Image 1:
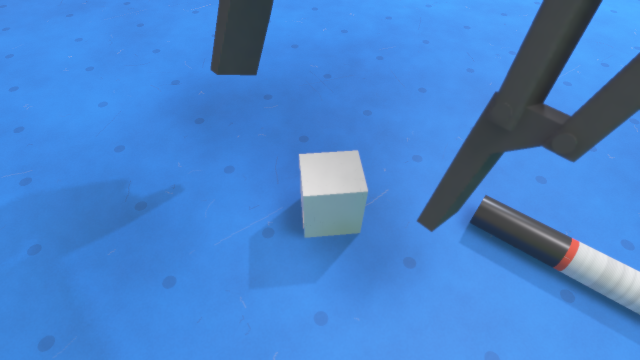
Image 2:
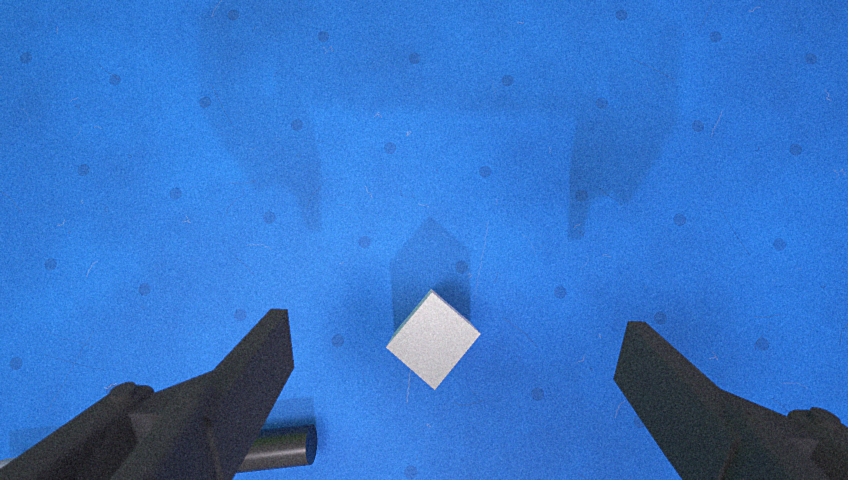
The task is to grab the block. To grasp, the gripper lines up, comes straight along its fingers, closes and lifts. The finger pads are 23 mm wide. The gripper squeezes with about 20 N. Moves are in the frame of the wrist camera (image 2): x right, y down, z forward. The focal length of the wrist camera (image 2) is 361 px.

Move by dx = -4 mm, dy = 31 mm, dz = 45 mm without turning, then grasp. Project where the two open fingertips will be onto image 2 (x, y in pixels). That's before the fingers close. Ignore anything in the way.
[319, 379] and [558, 388]

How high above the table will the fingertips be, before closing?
7 mm

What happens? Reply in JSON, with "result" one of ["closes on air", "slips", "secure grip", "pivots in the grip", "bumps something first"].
{"result": "slips"}

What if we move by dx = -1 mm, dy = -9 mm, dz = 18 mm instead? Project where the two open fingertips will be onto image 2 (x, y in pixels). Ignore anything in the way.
[306, 304] and [591, 313]

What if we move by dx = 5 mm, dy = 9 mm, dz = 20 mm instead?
[323, 348] and [604, 358]
